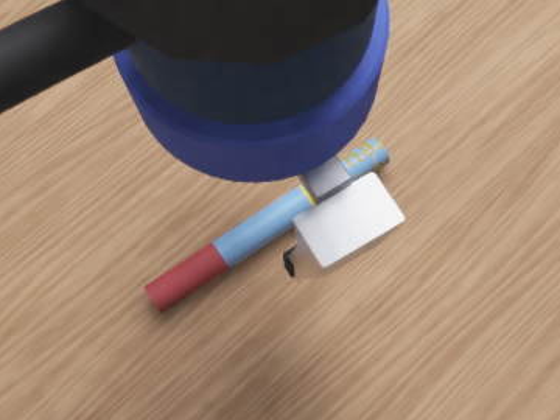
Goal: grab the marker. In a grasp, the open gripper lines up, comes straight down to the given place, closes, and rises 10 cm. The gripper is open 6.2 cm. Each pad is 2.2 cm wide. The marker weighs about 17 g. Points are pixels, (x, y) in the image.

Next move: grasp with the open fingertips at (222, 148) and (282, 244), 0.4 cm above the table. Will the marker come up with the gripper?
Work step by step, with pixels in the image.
Way in: clear.
The fingers overlap it by 1.2 cm from their tips.
Width at the pads: 1.5 cm
Once gripped, the pads press on it head-on.
Weight: about 17 g
Center of mass: (269, 223), 0.1 cm horizontally from the middle of where it's gripped
The pads can hold that.
Answer: Yes
